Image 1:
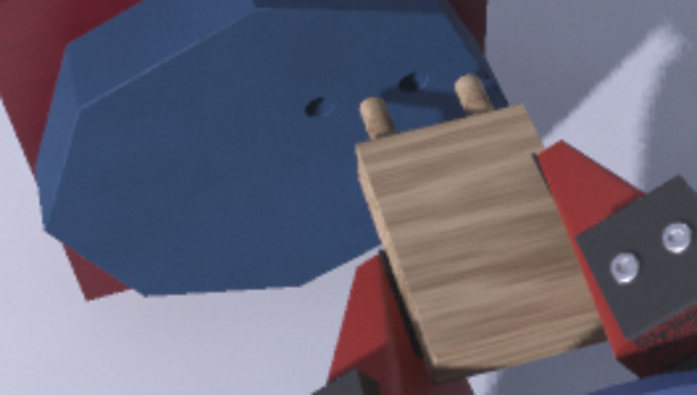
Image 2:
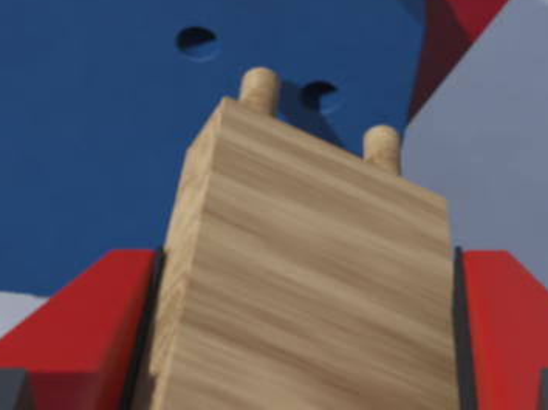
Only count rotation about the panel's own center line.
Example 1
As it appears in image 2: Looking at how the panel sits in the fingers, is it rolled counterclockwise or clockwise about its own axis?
Clockwise
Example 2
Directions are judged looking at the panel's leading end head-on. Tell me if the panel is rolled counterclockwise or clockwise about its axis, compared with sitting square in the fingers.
Counterclockwise
